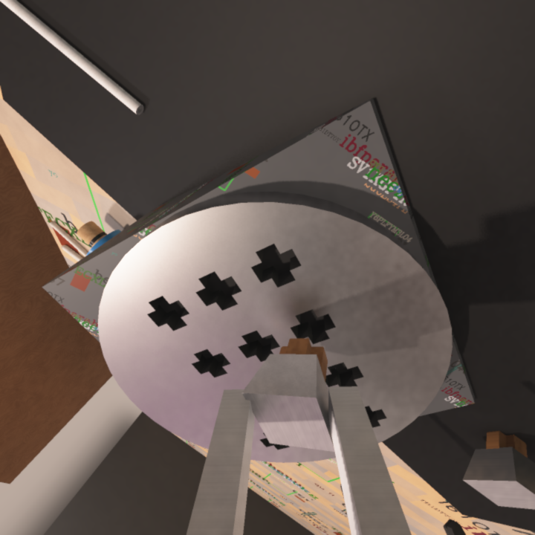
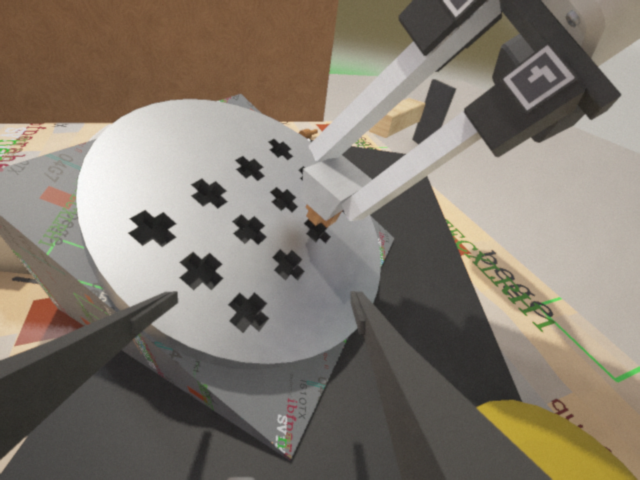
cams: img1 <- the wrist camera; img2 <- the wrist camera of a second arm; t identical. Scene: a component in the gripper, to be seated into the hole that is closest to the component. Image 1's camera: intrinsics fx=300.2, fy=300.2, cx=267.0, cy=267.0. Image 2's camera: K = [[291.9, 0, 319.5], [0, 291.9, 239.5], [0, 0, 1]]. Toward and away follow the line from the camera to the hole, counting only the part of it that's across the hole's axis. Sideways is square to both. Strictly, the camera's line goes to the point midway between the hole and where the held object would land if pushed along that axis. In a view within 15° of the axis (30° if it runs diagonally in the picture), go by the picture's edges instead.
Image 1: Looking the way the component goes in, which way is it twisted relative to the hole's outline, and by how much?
Clockwise, 12.5°
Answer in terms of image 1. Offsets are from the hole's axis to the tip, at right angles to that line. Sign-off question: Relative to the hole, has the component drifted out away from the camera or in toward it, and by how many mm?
Out away from the camera, 3.7 mm
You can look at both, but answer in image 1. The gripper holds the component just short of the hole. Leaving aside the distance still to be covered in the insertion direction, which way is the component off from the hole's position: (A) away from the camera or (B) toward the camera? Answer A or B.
A
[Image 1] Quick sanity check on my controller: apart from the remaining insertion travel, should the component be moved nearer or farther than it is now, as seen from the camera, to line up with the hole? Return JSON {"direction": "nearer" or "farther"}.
{"direction": "nearer"}
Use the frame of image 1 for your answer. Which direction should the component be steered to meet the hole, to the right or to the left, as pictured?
It should be steered to the right.
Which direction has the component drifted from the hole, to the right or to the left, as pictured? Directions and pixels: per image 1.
It has drifted to the left.
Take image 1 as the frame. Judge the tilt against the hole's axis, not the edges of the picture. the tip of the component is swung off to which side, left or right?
right
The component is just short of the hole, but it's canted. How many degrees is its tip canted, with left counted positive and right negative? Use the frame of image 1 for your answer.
-11.2°
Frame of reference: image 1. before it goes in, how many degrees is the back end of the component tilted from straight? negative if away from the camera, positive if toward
-5.4°
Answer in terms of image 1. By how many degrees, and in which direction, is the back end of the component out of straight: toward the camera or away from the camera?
5.4°, away from the camera
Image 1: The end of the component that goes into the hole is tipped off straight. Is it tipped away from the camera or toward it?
toward
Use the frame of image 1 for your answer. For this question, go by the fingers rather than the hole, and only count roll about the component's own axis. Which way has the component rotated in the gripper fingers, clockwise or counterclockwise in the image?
Counterclockwise
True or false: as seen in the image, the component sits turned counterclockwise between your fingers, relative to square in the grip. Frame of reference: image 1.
True
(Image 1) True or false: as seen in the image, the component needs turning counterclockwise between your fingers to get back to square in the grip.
False
